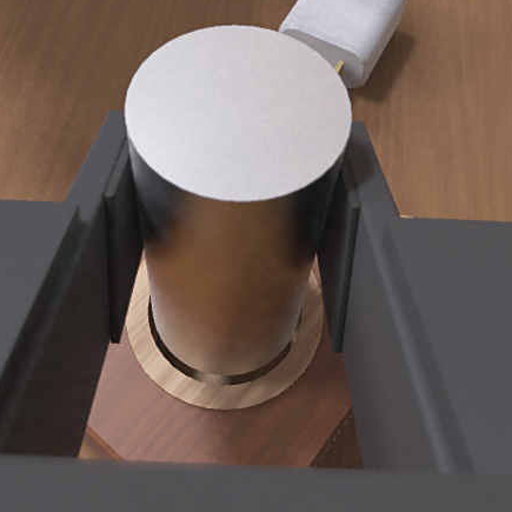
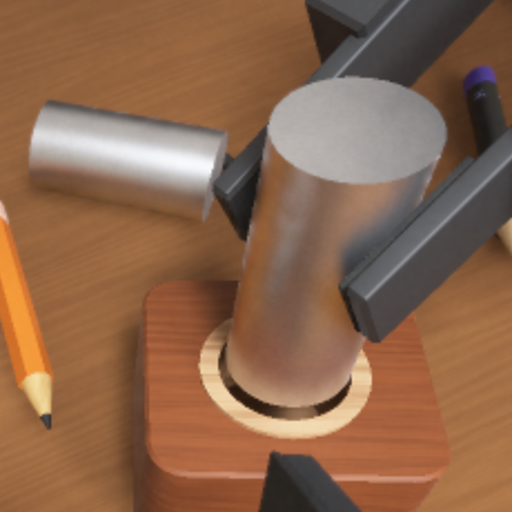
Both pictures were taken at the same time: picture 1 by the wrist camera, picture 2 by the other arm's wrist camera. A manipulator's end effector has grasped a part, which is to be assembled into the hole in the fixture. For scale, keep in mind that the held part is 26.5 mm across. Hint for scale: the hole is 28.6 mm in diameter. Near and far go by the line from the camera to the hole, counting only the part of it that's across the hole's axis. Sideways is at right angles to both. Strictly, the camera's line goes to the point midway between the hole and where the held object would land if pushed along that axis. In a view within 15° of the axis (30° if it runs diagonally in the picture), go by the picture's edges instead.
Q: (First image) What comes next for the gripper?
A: Tilt the part's upper end 3 deg nearer to the camera, pivoting on its bottom. Then slide it straight in.
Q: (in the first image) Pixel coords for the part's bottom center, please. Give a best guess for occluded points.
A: (226, 303)
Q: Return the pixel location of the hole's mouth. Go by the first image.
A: (225, 307)
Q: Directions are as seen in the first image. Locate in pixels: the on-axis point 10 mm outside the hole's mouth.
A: (225, 286)
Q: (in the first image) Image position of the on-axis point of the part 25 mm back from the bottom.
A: (230, 235)
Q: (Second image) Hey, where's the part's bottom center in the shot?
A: (288, 357)
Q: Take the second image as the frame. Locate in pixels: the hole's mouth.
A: (284, 368)
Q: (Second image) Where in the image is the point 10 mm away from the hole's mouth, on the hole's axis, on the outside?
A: (295, 337)
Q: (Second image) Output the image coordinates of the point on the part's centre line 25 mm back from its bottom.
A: (313, 273)
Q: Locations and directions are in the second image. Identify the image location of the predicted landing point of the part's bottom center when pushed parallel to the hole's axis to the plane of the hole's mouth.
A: (284, 367)
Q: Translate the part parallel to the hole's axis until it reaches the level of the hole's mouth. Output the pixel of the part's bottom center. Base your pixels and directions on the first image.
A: (225, 309)
